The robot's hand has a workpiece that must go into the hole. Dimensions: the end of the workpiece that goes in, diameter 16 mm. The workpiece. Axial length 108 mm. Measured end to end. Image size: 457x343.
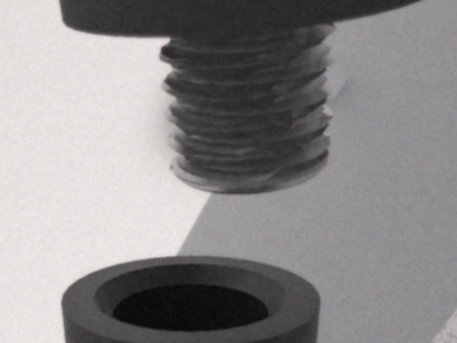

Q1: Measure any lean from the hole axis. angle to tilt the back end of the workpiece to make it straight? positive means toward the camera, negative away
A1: -10.8°

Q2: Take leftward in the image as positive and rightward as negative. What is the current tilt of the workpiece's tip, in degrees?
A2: -4.3°

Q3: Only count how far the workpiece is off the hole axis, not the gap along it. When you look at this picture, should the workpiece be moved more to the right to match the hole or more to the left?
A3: left

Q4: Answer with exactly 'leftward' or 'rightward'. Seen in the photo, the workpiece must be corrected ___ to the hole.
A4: leftward

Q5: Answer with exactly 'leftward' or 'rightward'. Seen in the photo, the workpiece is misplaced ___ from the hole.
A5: rightward

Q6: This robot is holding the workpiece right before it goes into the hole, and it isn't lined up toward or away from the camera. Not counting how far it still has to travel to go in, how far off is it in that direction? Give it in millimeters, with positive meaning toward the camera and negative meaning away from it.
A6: -2.2 mm
